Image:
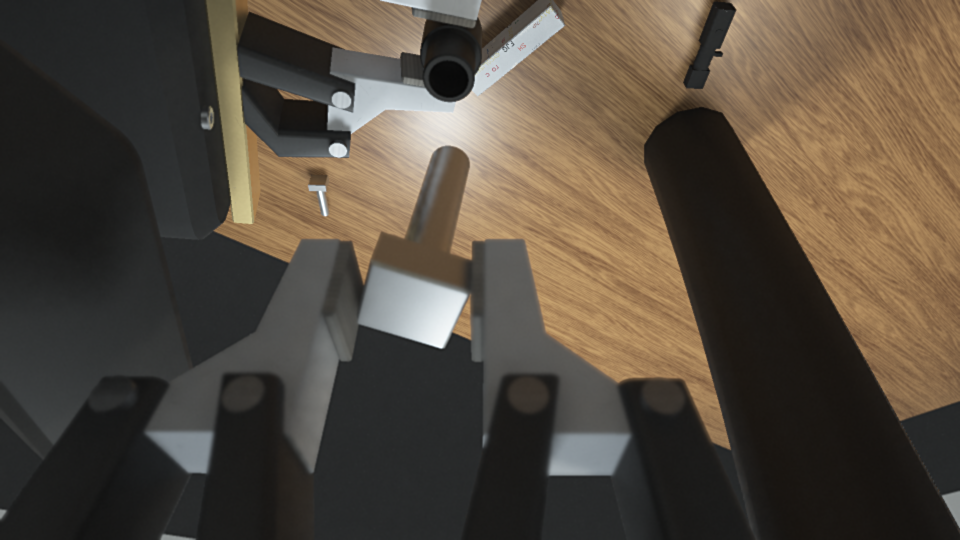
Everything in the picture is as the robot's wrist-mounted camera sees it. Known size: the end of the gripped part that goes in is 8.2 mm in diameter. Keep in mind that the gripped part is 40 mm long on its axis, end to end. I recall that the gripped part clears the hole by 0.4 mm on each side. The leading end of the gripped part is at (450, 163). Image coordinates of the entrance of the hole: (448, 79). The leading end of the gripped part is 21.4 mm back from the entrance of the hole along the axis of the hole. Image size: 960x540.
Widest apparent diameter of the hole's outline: 41 px
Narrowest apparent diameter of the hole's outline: 37 px
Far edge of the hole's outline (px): (447, 97)
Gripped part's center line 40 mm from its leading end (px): (409, 309)
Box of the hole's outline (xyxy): [428, 60, 468, 97]
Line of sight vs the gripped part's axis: 35 deg
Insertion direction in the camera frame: [0.01, -0.75, 0.67]
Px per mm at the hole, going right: 4.5
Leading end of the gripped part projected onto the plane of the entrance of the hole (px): (454, 107)
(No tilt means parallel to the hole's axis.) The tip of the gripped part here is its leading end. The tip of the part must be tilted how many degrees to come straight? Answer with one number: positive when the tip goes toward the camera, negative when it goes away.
+3°
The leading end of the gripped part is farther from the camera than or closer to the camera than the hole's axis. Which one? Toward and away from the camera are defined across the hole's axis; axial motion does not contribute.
Farther
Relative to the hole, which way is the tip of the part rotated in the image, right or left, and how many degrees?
Right, 6 degrees
